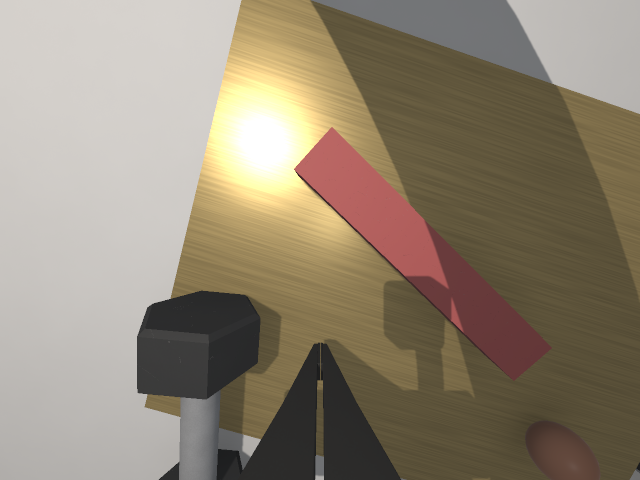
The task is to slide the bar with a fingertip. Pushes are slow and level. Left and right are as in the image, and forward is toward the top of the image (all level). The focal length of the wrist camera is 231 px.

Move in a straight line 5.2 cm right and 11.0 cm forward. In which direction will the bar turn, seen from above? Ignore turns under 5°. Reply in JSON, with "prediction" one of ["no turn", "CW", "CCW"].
{"prediction": "CW"}
